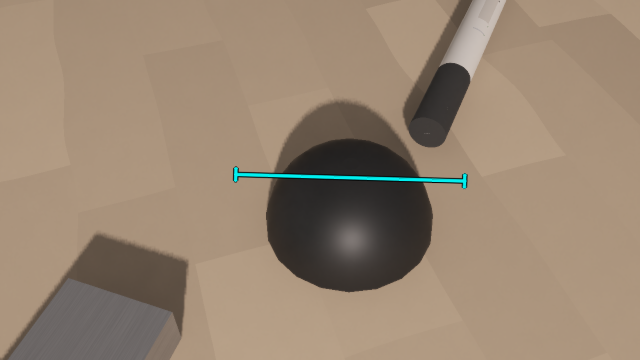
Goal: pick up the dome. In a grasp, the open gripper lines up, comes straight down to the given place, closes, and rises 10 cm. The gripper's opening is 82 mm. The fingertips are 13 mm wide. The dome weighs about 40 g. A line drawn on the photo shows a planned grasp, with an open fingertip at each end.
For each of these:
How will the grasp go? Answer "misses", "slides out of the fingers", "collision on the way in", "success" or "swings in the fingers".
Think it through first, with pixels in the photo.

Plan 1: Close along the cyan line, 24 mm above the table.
Open fingertips: [235, 174] and [464, 181]
Way in: clear.
The fingers overlap it by 8 mm from their tips.
They meet a corner or a slope.
That's too steep for friction to hold.
Answer: slides out of the fingers
